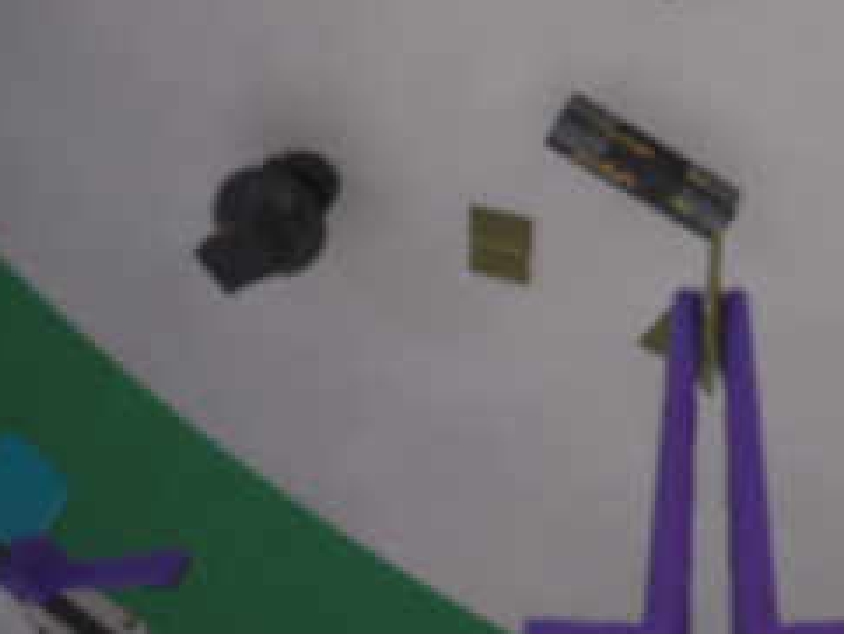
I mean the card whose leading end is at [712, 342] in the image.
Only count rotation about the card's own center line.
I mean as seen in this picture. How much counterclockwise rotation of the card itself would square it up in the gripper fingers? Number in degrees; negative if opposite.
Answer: 4
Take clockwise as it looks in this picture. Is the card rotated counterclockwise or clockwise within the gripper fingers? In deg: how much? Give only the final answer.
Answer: clockwise, 4 deg
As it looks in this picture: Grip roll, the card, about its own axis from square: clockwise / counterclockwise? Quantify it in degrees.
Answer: clockwise, 4 deg
